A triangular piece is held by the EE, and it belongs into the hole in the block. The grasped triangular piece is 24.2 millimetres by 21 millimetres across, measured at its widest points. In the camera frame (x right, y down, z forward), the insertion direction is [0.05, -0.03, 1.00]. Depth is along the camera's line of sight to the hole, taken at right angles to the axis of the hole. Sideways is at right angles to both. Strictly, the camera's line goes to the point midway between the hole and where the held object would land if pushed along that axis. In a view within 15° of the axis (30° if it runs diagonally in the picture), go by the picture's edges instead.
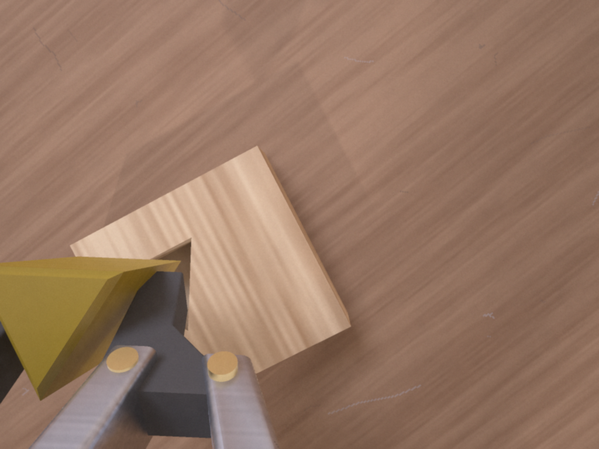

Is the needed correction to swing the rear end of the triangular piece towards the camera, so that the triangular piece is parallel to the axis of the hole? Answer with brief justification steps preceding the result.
Leading end at x=130, y=287
30 mm back along its center line: x=64, y=306
If it were straight, that would be at x=55, y=317
The difference has a component of 12.2 px towards the camera
At about 5.6 px/mm, that's 12.2 / 5.6 = 2.2 mm
Its rear end leans asin(2.2 / 30) = 4° that way, so its leading end points away from the camera
Final answer: no

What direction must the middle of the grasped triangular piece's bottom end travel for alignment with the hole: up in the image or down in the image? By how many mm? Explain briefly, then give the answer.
Leading end at x=130, y=287, hole at x=163, y=282
Gap along the axis ≈ 23.5 mm
Pushed straight in, it lands at x=164, y=273
Its miss has a component of 7.7 px up in the image
Scale that way ≈ 3.44 px/mm
Offset = 7.7 / 3.44 = 2.2 mm
Final answer: down, 2.2 mm

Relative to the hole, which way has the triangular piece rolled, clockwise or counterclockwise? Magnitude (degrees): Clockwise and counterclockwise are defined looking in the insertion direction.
clockwise, 30°

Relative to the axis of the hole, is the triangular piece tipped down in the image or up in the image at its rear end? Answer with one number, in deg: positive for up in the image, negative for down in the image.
2

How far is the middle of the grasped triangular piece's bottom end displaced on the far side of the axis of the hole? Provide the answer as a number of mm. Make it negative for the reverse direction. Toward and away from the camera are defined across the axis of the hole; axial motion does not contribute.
-1.6

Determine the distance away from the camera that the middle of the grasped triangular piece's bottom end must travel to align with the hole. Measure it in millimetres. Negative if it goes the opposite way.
1.6
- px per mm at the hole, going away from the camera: 3.4
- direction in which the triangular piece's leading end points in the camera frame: [0.00, 0.03, 1.00]
